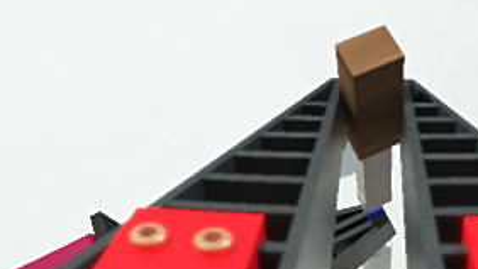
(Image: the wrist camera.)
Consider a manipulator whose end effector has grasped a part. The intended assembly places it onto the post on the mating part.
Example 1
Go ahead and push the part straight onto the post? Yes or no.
Yes. It's lined up and straight, so push it straight on.

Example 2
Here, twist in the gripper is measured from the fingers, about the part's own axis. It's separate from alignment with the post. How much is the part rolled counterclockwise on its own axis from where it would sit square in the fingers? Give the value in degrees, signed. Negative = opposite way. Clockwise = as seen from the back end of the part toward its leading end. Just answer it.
27

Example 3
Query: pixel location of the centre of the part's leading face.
[374, 199]

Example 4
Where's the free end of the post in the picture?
[374, 208]

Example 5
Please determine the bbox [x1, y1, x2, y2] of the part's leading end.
[356, 184, 392, 213]

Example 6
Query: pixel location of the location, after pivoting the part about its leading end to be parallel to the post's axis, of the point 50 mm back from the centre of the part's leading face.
[372, 124]

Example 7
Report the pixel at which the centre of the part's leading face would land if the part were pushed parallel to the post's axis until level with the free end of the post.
[374, 208]
